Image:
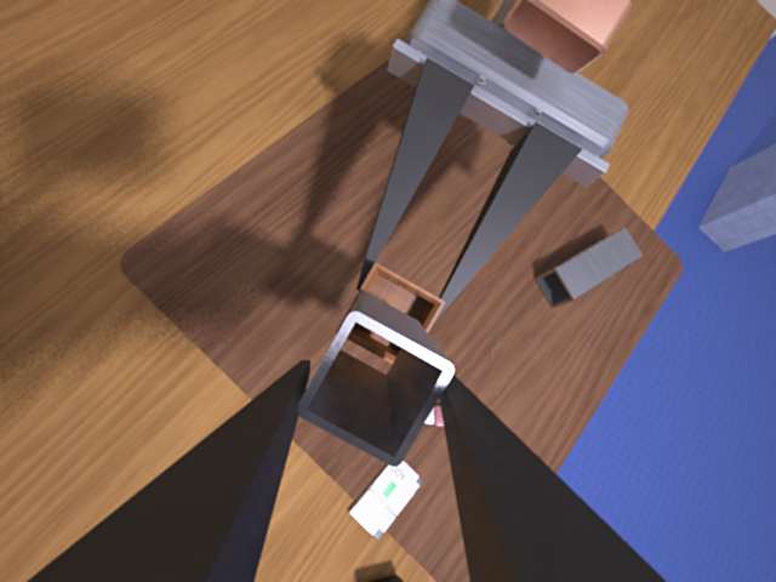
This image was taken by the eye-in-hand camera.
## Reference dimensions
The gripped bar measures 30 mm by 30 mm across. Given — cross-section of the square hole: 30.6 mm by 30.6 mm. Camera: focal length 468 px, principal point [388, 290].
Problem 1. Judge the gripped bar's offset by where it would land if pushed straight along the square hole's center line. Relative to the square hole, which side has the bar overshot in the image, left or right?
Left
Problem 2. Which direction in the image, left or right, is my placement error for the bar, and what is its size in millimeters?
Left, 7.1 mm
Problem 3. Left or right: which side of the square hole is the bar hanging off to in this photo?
left
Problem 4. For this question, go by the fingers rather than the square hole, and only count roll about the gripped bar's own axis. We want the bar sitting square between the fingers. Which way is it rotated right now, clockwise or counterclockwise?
Right now it's rotated clockwise, by 27°.
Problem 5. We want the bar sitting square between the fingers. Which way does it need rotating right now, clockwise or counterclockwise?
It needs rotating counterclockwise, by 27°.
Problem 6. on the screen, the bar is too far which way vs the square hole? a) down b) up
a
